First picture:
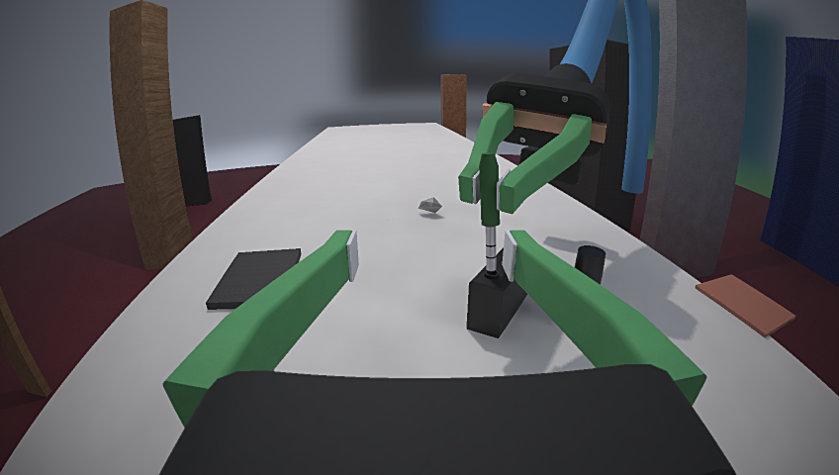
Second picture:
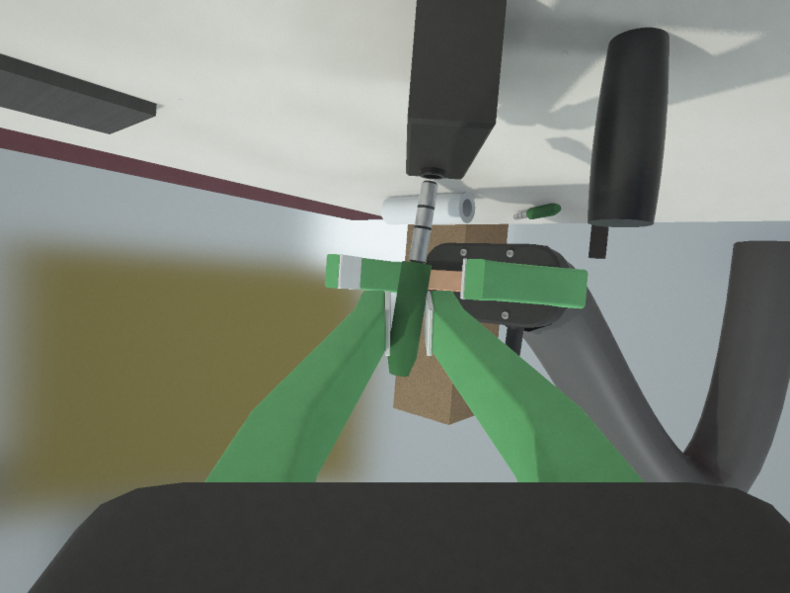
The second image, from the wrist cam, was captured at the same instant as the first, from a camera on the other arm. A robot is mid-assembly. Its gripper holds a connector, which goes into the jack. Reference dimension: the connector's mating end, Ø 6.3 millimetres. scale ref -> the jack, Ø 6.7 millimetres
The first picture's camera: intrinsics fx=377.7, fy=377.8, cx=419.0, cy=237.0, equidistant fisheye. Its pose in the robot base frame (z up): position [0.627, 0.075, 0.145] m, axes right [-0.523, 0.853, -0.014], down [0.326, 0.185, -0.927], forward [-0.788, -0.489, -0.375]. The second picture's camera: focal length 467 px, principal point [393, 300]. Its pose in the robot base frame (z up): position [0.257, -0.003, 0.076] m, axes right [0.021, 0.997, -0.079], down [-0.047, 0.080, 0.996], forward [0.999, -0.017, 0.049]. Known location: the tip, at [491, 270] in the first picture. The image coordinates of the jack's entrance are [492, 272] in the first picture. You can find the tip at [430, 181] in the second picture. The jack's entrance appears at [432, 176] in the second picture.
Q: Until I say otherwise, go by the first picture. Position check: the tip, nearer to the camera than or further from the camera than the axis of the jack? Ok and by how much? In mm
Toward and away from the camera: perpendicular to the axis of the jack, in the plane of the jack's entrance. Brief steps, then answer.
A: The first picture: tip at [491, 270], jack at [492, 272]
The second picture: tip at [430, 181], jack at [432, 176]
Let g be the gap along the axis, d the offset away from the first picture's camera, and s the offset to the right in the first picture
s ≈ -0.6 mm
In the first picture it looks 1.5 mm out along the axis: 0.89 g + 0.45 d = 1.5
In the second picture it looks 1.9 mm out along the axis: 0.98 g - 0.2 d - 0.06 s = 1.9
Solving: g = 1.8 mm, d = -0.3 mm
So: Nearer, 0.3 mm
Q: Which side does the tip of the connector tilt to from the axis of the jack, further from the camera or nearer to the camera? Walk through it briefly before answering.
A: If it were straight, the connector would be seen about 63° from end-on
It's seen about 65° from end-on
Its rear end leans 65 - 63 = 2° further from the camera, so its tip points nearer to the camera
So: Nearer
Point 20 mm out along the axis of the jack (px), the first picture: [494, 243]
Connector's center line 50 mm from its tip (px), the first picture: [489, 190]
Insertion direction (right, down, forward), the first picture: [0.01, 0.93, 0.37]
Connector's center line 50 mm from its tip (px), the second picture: [408, 316]
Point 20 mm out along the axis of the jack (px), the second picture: [427, 231]
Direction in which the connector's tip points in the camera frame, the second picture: [0.16, -0.99, -0.05]
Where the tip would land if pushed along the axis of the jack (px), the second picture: [430, 176]
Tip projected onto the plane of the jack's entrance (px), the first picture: [491, 272]
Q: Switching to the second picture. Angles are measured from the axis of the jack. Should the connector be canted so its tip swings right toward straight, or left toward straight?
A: Left
